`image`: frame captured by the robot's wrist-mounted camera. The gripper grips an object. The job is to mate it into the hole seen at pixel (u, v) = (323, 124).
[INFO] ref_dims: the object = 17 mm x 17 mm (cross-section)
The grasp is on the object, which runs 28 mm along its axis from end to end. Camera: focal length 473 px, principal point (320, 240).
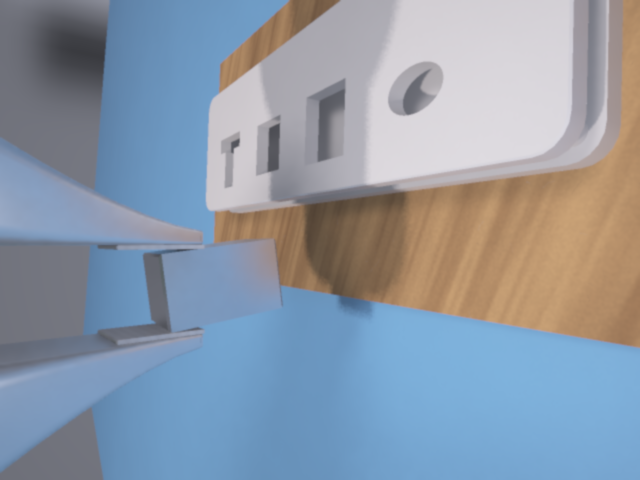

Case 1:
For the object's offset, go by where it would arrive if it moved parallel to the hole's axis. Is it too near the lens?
Yes
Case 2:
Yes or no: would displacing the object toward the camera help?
No
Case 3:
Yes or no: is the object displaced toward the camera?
Yes
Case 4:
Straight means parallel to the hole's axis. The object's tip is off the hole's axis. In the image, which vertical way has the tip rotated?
Up
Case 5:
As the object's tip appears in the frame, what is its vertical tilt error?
Tip tilted up
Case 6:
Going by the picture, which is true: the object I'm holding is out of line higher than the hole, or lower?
lower
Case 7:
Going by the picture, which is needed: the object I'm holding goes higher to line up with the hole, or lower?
higher
